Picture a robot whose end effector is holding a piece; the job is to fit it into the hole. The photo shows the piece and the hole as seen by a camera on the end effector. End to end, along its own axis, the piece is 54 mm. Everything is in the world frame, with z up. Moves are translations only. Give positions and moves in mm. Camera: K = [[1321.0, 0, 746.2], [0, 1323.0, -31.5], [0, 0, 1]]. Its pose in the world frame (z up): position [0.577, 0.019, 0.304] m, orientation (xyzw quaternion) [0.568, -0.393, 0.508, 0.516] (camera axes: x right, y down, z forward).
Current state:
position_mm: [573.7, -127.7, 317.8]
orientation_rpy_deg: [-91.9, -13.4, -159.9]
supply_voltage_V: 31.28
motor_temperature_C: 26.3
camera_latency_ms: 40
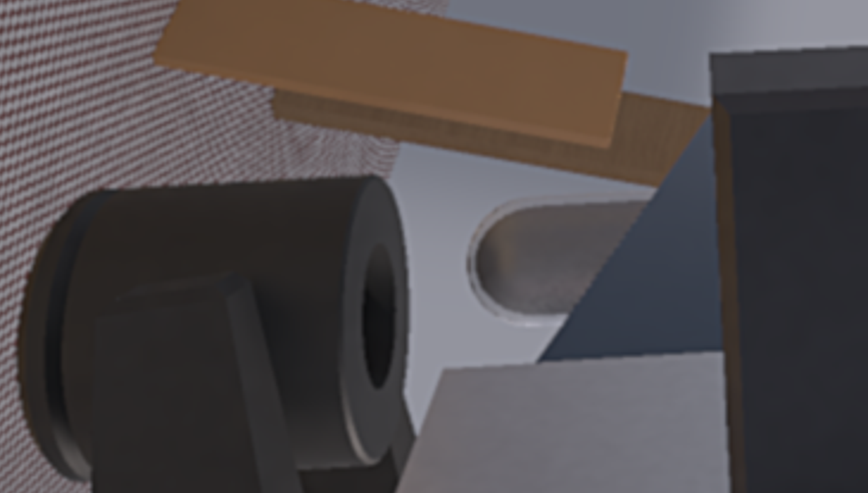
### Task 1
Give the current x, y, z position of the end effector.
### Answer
[573.7, -127.7, 317.8]
